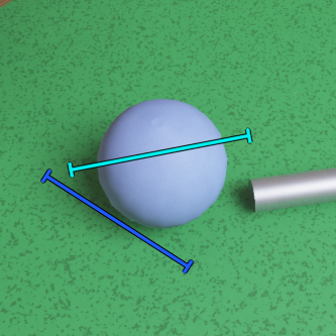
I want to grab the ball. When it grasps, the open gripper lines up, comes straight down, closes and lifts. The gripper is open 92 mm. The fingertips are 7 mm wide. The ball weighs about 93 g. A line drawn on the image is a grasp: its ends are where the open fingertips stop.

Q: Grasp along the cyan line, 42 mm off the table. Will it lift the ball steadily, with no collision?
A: Yes
